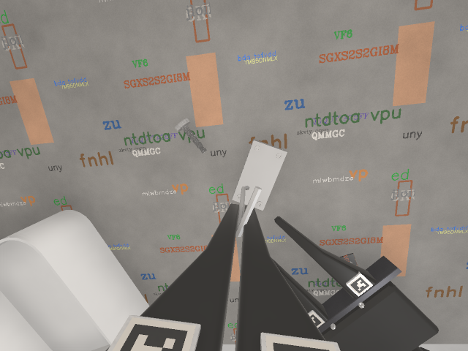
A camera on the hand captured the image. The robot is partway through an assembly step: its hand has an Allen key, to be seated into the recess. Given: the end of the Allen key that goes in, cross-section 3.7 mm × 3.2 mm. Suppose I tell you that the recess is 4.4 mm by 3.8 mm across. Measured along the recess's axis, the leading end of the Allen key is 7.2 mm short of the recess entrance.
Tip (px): [243, 188]
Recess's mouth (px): [246, 188]
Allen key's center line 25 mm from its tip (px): [242, 198]
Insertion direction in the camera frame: [0.07, -0.25, 0.97]
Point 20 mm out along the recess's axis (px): [246, 195]
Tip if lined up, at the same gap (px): [246, 190]
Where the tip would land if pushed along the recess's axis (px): [243, 185]
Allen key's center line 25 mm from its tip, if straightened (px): [242, 198]

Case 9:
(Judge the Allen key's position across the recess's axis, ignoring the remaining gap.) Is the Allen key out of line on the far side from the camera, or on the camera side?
On the camera side, 2.1 mm.

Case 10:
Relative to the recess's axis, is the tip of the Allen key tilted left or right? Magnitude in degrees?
0°

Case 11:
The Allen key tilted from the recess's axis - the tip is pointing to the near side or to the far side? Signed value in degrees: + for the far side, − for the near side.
0

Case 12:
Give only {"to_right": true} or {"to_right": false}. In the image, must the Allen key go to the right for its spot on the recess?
{"to_right": true}

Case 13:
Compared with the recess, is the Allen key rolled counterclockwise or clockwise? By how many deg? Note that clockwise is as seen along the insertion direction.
Can't tell exactly from this view: probably between 32° clockwise and 29° counterclockwise. A closer look or another angle would help.
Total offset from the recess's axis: 3.6 mm
